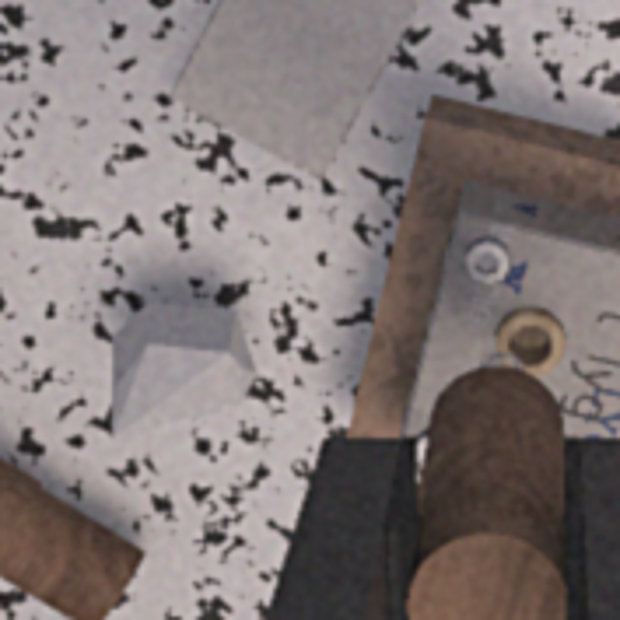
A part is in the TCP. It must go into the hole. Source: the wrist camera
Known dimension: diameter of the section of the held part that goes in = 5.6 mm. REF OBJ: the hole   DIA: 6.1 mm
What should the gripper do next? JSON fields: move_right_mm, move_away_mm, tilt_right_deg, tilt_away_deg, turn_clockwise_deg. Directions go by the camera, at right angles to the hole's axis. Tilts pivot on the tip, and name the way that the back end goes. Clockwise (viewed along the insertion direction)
{"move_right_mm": 4.1, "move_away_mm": 0.0, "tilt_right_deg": -1, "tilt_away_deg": 3, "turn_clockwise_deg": 0}
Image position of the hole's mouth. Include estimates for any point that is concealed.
(530, 346)
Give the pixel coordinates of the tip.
(499, 370)
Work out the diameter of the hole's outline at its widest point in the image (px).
44 px
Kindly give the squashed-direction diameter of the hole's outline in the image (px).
40 px
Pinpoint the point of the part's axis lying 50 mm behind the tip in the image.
(490, 564)
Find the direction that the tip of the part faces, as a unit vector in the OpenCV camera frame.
[-0.01, -0.23, 0.97]
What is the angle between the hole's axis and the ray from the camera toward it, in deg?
24.2°
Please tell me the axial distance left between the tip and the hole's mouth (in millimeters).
8.2 mm
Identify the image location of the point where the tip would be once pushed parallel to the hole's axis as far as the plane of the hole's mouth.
(500, 345)
